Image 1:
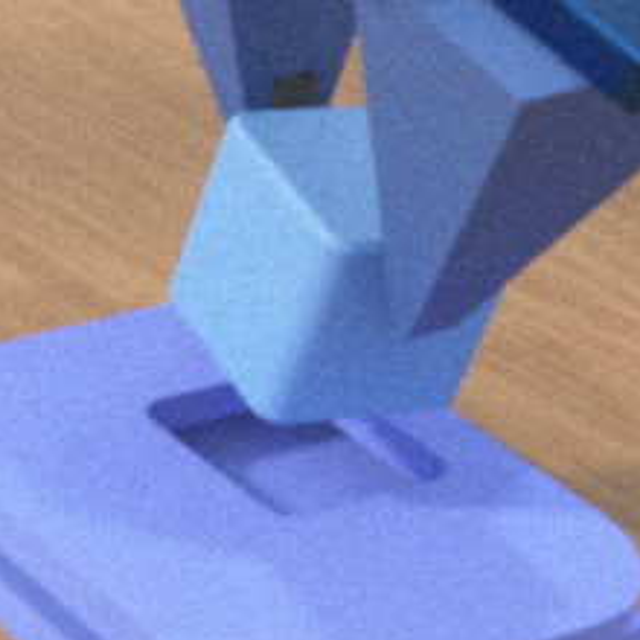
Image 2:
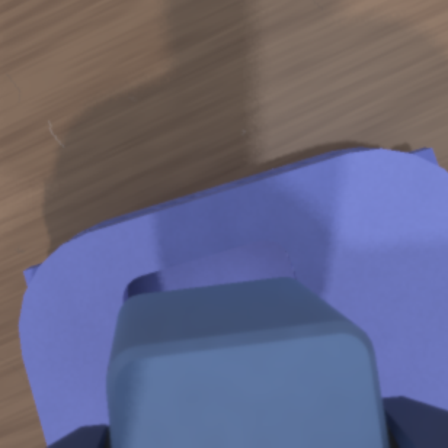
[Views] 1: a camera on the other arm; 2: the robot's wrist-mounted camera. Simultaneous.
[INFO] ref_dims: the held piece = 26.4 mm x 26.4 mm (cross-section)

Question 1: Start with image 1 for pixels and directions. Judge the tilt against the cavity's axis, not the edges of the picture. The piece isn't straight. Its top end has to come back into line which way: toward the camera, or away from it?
away

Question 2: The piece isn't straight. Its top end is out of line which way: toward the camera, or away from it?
toward

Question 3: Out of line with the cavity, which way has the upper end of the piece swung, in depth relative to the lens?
Toward the lens

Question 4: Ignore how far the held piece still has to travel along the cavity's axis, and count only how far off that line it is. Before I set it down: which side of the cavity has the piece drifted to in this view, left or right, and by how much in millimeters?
Left, 1 millimeter

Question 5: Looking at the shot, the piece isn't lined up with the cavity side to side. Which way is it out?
Left

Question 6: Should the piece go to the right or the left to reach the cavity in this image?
The right

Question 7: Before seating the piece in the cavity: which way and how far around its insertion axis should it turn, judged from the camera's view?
counterclockwise 10.8°

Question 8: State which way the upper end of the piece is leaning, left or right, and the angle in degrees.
Right, 6.0 degrees

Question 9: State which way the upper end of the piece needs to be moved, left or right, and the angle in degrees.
Left, 6.0 degrees
